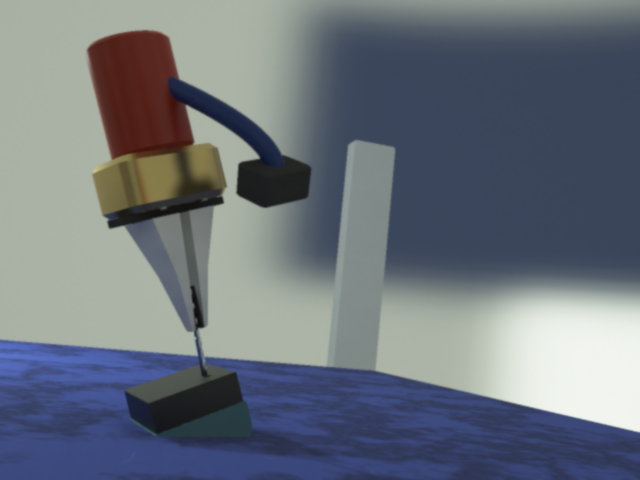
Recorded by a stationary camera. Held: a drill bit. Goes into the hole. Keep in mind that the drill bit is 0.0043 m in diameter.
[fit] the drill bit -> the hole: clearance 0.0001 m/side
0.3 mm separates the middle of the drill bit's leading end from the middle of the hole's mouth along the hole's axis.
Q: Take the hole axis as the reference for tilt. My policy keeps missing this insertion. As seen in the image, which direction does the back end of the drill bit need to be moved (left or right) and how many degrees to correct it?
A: Left, 3 degrees
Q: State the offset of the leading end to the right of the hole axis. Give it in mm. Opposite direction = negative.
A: -1.6
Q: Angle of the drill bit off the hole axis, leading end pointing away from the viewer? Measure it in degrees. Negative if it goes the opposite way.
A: 3
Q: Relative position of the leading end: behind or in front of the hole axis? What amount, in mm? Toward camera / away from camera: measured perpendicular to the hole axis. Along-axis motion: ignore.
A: Hard to tell from this view: somewhere between 1.0 mm behind and 16.0 mm behind. A closer look or another angle would help.
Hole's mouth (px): (207, 376)
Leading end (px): (204, 375)
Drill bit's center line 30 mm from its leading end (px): (197, 335)
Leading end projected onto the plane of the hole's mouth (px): (204, 375)
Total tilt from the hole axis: 4 degrees
